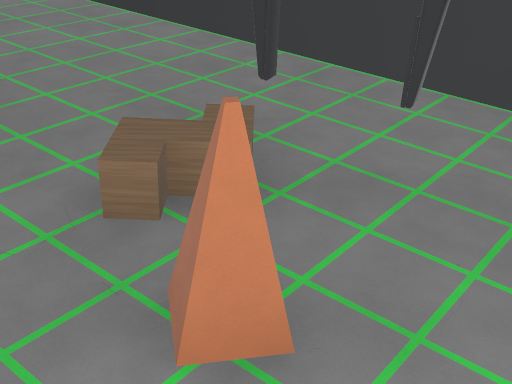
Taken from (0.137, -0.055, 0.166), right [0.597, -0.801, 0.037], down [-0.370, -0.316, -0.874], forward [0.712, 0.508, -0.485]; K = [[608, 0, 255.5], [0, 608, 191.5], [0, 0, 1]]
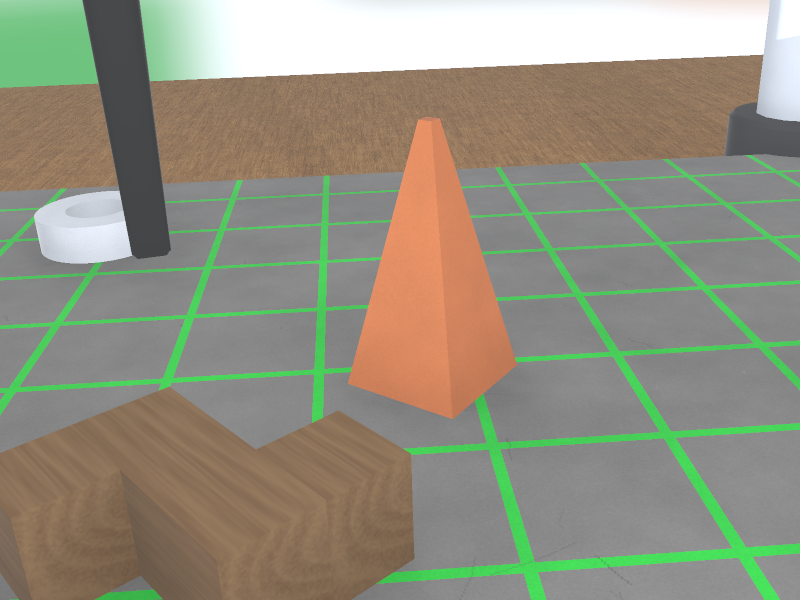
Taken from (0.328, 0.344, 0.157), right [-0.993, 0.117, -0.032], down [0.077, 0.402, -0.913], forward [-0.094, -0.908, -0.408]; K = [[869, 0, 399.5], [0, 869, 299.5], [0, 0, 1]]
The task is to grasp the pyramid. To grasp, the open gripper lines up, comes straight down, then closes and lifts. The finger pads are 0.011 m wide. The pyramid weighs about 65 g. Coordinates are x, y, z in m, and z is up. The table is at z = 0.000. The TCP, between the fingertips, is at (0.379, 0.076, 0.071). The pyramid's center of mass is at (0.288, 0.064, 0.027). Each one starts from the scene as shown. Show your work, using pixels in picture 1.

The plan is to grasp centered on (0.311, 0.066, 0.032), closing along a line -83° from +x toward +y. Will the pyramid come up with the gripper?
Open fingertips: (194, 206) and (333, 252)
Their height above the table: 0.032 m
Way in: clear.
The fingers overlap it by 0.015 m from their tips.
They meet a corner or a slope.
That's too steep for friction to hold.
Answer: No

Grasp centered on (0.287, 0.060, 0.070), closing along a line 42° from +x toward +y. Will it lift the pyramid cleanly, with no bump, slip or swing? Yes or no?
Open fingertips: (234, 132) and (246, 219)
Their height above the table: 0.070 m
Way in: clear.
The fingers overlap it by 0.024 m from their tips.
Width at the pads: 0.015 m
Once gripped, the pads press on it about 10° from head-on.
Weight: about 65 g
Center of mass: (228, 266), 0.003 m horizontally from the middle of where it's gripped
The pads can hold that.
Answer: Yes

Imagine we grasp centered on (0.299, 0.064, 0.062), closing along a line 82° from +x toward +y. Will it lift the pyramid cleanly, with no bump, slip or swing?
Open fingertips: (193, 148) and (318, 209)
Their height above the table: 0.062 m
Way in: clear.
The fingers overlap it by 0.024 m from their tips.
They meet a corner or a slope.
That's too steep for friction to hold.
Answer: No
